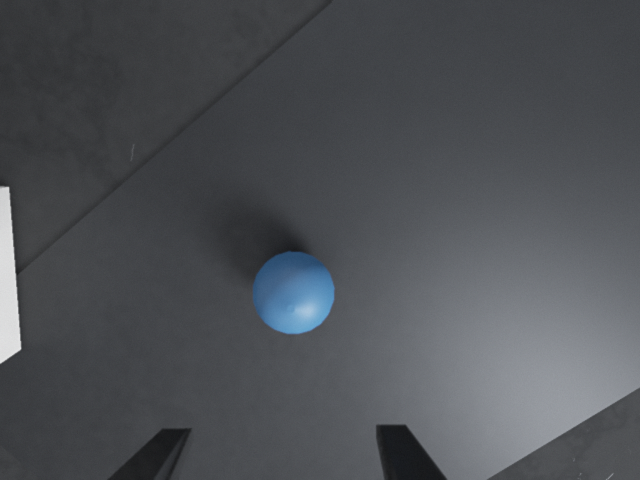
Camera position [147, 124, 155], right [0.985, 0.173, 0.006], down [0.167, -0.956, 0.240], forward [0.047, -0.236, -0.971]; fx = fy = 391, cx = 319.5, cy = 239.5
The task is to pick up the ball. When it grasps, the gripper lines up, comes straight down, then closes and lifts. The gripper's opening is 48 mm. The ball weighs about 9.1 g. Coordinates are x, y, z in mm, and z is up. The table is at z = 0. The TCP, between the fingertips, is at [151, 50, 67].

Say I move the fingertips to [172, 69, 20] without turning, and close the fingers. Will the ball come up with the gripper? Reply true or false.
false

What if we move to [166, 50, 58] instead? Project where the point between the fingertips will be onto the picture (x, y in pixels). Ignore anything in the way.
[337, 417]

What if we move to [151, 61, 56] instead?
[293, 372]

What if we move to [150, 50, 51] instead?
[285, 394]
